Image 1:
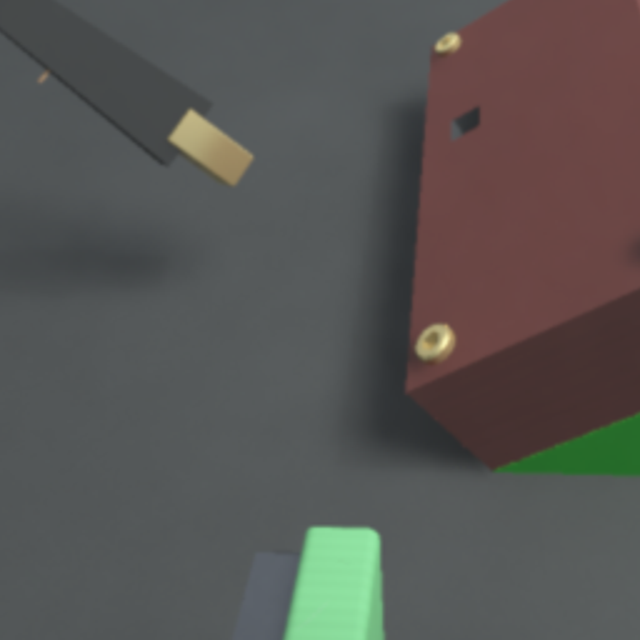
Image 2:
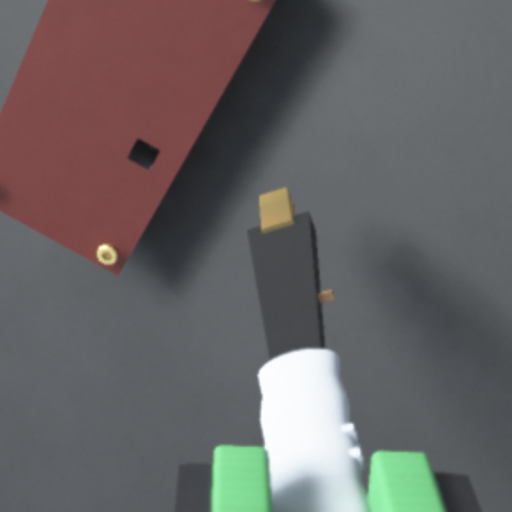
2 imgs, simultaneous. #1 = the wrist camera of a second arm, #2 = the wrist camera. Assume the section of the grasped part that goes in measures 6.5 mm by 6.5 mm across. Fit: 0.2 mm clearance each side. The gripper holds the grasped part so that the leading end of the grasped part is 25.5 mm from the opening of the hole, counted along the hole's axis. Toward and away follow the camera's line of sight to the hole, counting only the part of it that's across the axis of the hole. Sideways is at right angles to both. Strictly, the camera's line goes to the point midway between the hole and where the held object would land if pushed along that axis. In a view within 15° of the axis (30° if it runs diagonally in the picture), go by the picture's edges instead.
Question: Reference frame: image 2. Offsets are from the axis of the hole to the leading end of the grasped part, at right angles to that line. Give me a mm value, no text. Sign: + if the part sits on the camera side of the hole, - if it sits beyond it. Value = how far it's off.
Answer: 13.8

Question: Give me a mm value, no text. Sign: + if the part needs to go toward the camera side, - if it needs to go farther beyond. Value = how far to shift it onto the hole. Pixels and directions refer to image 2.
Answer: -13.8

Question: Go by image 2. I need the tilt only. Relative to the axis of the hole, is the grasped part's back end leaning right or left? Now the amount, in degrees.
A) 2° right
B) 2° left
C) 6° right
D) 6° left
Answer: C

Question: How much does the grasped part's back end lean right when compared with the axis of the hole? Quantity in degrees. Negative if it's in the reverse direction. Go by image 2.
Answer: 6

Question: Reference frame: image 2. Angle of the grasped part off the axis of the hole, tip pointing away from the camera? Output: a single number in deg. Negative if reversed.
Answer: 2

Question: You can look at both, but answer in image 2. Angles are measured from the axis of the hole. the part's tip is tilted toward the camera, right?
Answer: no
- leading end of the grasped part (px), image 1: (237, 170)
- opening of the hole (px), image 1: (465, 123)
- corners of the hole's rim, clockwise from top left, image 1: (451, 121), (480, 104), (480, 125), (450, 142)
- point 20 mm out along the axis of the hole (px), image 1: (403, 50)
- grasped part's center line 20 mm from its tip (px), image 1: (146, 104)
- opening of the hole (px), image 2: (143, 154)
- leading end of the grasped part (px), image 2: (277, 203)
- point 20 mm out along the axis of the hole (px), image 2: (122, 189)
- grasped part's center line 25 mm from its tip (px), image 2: (286, 269)
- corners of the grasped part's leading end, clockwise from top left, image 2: (258, 195), (287, 186), (297, 211), (268, 220)
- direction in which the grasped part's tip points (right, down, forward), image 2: [0.06, -0.34, 0.94]
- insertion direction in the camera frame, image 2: [0.18, -0.34, 0.92]
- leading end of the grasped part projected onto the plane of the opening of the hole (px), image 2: (284, 155)
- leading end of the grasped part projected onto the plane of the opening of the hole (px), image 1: (328, 258)
